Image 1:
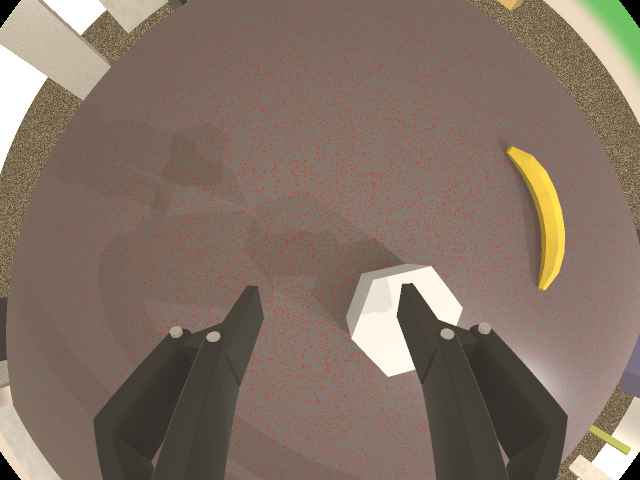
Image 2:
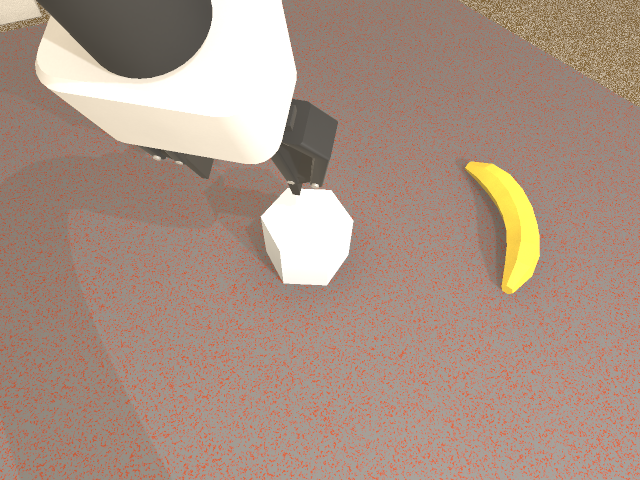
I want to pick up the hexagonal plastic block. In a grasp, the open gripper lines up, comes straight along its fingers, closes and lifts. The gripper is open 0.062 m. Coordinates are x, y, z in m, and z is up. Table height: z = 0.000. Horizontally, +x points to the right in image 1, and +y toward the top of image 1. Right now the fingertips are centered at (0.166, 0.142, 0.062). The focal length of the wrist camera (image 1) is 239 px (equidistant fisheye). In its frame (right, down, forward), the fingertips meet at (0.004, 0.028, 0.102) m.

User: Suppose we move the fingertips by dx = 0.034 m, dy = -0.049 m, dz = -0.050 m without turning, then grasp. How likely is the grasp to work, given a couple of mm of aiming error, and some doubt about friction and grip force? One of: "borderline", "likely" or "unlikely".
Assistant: borderline
